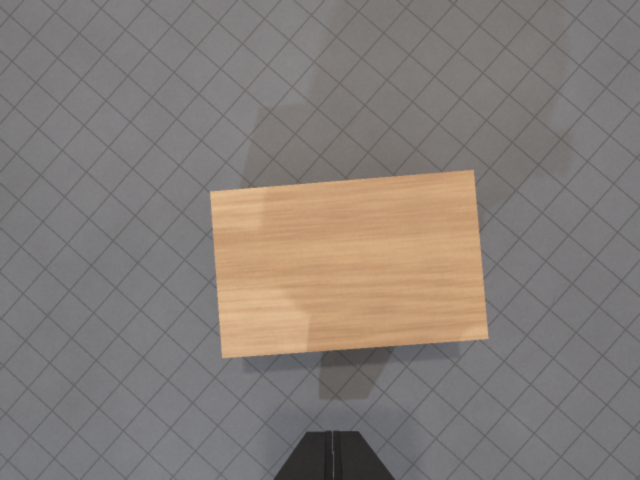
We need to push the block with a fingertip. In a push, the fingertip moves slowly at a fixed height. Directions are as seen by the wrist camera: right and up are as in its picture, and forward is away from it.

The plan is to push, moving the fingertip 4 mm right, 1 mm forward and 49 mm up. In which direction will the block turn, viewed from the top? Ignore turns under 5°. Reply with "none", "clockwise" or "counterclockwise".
none

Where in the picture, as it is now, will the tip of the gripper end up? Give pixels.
[344, 301]

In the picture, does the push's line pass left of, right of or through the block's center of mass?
Through it

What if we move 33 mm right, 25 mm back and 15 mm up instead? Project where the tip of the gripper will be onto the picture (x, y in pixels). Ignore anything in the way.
[449, 434]
